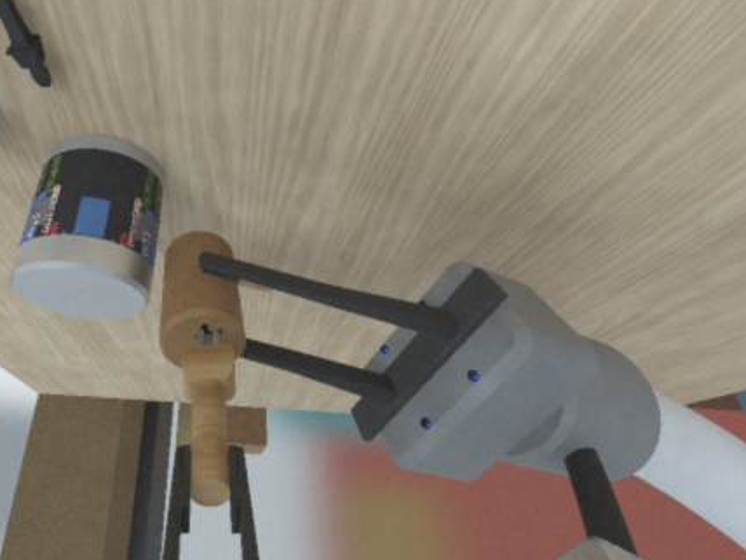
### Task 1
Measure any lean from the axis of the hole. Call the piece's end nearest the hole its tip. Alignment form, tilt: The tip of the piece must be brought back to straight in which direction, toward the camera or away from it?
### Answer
The tip must be brought back 9° toward the camera.
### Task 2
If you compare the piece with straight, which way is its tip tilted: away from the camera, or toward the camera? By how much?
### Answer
Away from the camera, 9 degrees
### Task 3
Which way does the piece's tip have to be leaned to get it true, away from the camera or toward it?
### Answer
Toward
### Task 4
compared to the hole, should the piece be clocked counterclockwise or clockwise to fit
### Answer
clockwise
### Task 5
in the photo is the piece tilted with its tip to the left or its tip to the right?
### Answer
right
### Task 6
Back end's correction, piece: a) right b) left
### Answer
a
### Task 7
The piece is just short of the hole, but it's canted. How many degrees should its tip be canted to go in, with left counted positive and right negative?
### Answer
+2°
